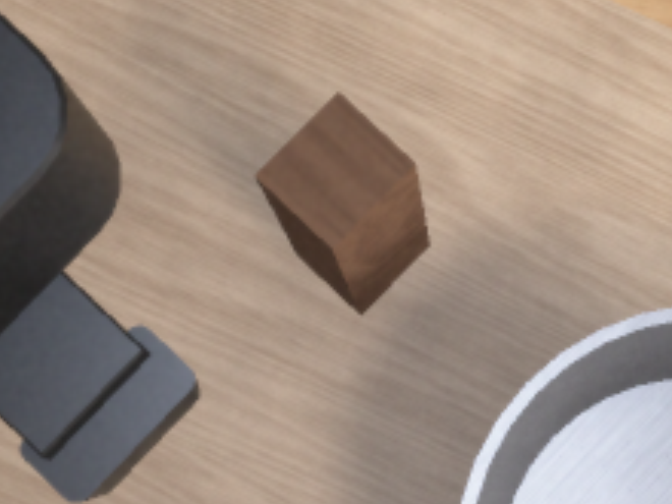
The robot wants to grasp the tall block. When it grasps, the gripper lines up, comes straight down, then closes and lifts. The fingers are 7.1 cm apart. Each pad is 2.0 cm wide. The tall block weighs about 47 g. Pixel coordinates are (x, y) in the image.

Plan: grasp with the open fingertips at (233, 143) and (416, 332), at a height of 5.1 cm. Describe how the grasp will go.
It's held firmly, and lifts cleanly.
